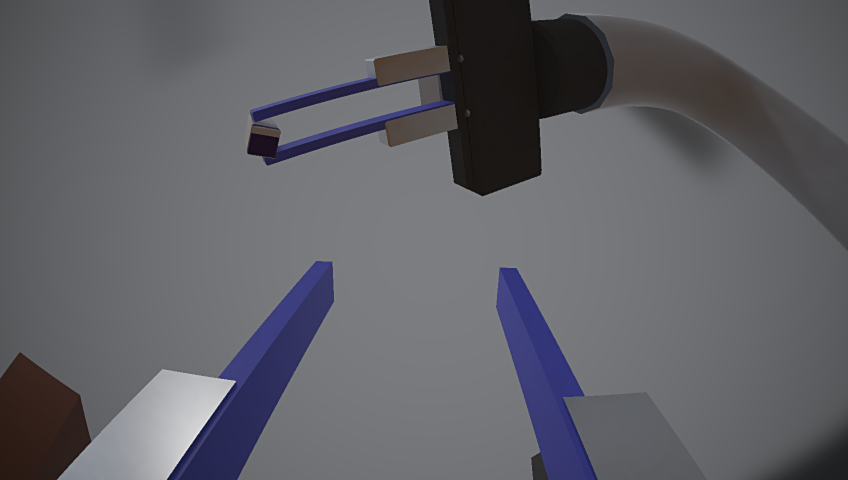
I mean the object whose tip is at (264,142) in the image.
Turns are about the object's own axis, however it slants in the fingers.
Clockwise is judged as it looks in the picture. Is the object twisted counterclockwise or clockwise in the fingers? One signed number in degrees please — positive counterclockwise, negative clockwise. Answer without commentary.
-27
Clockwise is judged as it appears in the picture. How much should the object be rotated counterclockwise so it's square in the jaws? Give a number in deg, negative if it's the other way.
27
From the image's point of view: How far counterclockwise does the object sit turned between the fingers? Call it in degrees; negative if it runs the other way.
-27
